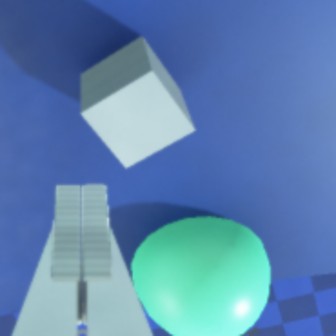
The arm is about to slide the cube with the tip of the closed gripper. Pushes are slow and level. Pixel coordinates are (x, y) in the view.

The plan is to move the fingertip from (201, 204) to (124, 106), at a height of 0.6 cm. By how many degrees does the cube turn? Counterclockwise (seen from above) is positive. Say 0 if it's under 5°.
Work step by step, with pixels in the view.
In the view, it goes mostly up.
The center of mass is at (134, 100). Projected to the push's height, it's at (132, 90).
The push's line passes left of the center of mass.
Pushing up, left of the center of mass, turns it clockwise.
Answer: -37
